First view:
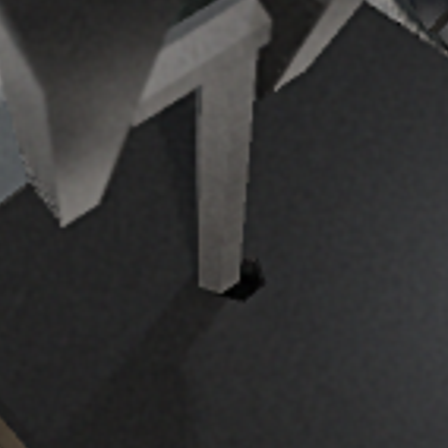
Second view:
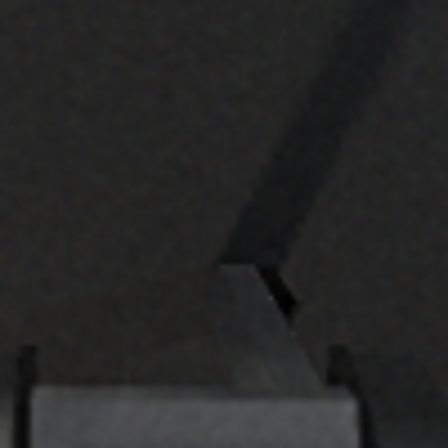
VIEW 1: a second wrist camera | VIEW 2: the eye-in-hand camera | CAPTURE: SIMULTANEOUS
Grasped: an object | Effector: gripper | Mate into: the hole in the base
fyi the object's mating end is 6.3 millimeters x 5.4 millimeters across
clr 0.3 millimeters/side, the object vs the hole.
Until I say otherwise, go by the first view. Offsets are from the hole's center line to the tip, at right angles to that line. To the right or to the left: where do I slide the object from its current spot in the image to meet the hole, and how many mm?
To the right, 2.5 mm
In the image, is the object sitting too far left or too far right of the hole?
Left
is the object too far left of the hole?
yes
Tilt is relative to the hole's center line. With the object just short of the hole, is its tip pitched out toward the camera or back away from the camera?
Out toward the camera
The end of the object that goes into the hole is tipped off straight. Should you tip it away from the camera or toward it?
away
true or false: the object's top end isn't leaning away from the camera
false
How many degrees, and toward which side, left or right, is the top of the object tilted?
2 degrees, right
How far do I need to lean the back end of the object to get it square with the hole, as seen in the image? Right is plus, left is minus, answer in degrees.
-2°
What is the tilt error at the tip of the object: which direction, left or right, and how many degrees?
Left, 2°
